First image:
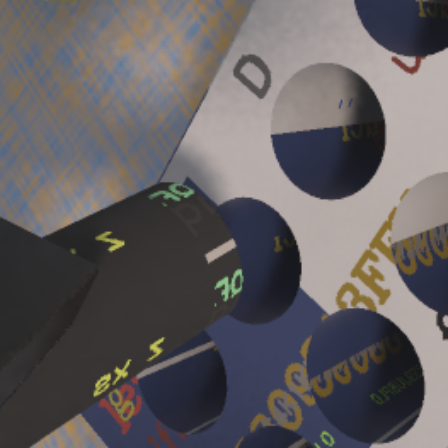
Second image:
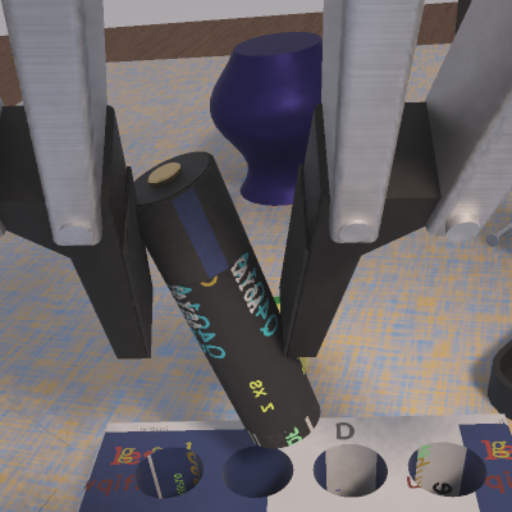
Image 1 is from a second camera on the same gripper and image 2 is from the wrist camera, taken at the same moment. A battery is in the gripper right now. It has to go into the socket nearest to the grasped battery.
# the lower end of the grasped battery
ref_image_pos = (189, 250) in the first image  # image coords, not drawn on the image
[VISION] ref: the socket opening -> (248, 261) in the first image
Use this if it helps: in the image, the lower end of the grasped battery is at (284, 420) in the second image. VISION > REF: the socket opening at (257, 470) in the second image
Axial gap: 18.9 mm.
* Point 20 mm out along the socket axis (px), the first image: (149, 292)
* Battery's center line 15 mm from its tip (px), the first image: (90, 306)
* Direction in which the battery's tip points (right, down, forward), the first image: [0.56, -0.31, 0.77]
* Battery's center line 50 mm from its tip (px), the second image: (200, 247)
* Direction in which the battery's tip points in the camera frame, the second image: [0.39, 0.68, 0.63]
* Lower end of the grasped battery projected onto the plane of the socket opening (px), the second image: (288, 474)
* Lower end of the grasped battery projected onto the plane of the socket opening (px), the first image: (280, 224)
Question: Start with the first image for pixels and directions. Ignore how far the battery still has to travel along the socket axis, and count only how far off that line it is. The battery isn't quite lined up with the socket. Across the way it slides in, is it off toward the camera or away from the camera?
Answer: toward
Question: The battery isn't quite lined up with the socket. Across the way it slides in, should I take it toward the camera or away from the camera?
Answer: away
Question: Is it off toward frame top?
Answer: Yes
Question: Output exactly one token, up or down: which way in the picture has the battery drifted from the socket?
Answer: up
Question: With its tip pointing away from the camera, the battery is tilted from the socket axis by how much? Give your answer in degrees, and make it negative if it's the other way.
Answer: -10
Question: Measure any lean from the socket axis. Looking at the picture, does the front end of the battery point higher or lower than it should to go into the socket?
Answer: higher
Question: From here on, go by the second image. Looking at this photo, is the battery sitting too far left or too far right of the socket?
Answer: It's sitting too far right.
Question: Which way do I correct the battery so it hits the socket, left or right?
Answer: left
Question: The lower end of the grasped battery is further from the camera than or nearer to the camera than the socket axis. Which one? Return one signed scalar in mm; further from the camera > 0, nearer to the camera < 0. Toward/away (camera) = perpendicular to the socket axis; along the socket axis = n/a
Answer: -2.3
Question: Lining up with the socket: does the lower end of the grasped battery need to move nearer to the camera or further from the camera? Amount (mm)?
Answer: Further, 2.3 mm
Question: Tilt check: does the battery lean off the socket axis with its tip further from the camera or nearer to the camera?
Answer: Further
